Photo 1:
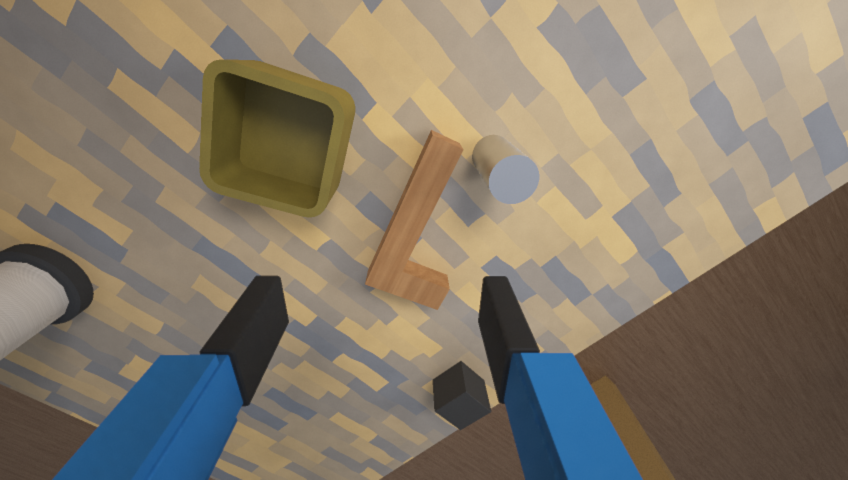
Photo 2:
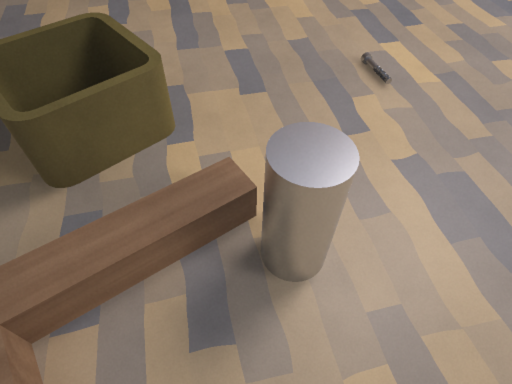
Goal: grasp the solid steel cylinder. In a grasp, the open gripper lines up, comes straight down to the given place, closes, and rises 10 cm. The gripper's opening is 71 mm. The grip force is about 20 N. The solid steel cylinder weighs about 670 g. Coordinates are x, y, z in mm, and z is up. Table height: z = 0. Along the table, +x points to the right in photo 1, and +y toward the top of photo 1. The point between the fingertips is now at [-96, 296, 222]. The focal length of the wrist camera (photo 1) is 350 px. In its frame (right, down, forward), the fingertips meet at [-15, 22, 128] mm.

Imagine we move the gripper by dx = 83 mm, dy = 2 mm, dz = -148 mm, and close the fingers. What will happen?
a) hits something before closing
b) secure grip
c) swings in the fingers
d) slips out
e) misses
b

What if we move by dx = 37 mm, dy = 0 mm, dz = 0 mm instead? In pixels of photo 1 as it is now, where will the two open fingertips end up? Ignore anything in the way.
[386, 298] and [577, 298]

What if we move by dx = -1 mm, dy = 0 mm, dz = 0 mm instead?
[284, 300] and [478, 300]

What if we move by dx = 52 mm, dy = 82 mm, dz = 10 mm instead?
[430, 37] and [723, 45]

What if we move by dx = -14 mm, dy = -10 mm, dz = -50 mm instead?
[293, 257] and [434, 257]

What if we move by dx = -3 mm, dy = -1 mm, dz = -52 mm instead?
[313, 238] and [455, 239]

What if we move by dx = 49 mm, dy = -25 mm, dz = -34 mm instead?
[418, 297] and [563, 298]

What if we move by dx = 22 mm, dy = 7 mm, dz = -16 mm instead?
[350, 260] and [528, 260]

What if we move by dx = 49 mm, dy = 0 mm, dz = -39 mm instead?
[417, 247] and [567, 248]
